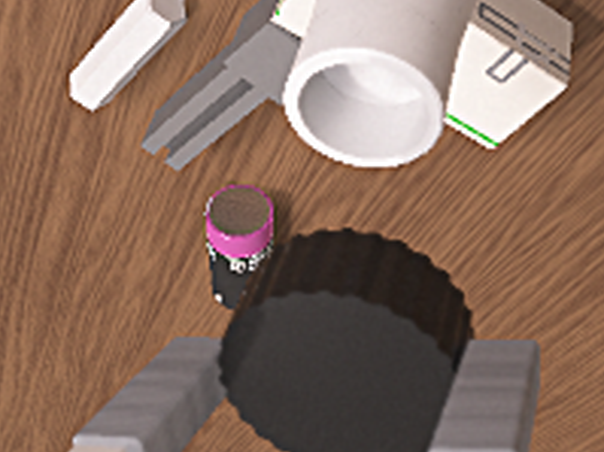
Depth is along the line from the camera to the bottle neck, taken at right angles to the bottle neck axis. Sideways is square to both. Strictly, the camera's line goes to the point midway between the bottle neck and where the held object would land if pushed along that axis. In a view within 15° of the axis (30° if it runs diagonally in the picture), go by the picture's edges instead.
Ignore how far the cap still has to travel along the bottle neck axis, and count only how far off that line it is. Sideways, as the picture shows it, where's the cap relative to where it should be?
Too far right

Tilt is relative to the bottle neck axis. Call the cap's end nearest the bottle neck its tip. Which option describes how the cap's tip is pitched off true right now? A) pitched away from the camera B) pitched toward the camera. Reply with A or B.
A

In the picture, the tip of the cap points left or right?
right

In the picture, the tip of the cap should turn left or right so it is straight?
left

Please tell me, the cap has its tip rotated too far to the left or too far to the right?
Too far to the right.

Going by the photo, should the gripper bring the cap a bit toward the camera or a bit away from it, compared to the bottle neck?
A bit toward the camera, 2.9 mm.
